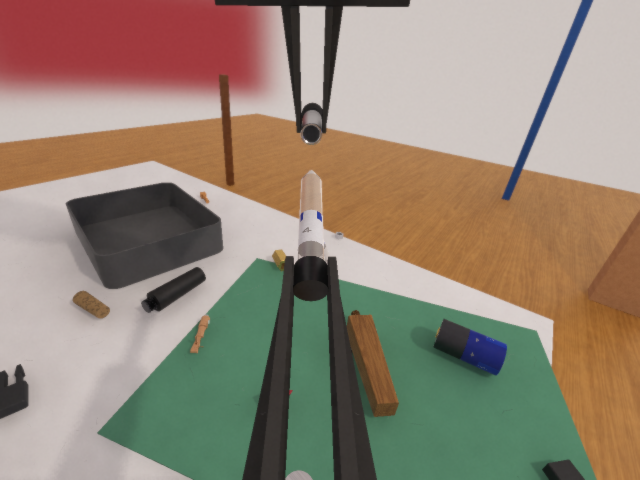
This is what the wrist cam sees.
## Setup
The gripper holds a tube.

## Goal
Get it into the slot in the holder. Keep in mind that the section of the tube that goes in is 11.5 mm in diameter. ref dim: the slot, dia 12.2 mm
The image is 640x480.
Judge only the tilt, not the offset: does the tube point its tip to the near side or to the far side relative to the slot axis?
Near side
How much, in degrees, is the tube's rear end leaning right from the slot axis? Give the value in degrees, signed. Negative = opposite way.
1.2
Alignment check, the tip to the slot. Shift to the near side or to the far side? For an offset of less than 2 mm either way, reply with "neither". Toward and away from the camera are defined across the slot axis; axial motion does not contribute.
Near side
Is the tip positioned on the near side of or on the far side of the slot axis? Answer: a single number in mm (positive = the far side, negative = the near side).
5.1
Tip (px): (311, 172)
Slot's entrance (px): (311, 134)
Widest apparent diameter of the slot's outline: 17 px
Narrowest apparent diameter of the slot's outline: 17 px
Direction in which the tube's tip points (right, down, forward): [0.00, -0.69, 0.72]
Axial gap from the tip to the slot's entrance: 55.8 mm
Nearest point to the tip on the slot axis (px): (309, 163)
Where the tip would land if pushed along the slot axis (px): (312, 141)
